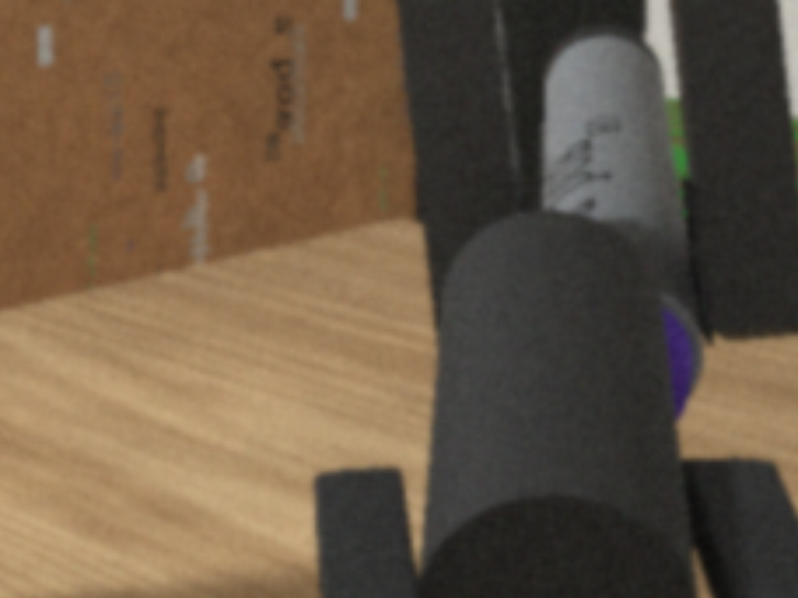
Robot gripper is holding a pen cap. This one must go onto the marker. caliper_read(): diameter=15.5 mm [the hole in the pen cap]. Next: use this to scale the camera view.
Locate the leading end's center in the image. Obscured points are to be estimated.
[550, 308]
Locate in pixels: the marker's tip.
[625, 409]
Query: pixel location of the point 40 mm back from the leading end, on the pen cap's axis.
[555, 543]
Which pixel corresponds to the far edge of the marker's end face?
[626, 429]
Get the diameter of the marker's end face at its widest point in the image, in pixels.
44 px
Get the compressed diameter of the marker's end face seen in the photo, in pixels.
39 px
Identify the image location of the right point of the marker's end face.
[647, 409]
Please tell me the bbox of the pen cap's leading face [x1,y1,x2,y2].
[442, 209, 661, 404]
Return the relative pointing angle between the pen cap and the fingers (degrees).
7 deg
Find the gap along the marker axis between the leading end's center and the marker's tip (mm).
16.7 mm
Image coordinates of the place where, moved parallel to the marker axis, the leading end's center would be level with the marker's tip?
[551, 243]
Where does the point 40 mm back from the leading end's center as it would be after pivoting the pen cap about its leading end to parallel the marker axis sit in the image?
[549, 513]
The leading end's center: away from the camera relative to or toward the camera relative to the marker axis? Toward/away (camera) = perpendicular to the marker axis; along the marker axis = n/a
toward
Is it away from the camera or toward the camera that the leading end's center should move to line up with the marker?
away
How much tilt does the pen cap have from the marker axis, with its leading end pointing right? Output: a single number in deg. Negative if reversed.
0
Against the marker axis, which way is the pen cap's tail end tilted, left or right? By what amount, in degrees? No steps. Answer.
0 deg
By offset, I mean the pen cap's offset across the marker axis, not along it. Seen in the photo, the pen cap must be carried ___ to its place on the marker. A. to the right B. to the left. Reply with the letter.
A
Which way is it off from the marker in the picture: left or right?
Left
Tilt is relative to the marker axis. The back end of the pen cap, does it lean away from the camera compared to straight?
Yes
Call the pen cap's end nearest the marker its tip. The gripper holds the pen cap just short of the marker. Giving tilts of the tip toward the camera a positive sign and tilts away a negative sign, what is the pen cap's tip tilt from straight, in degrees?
+3°
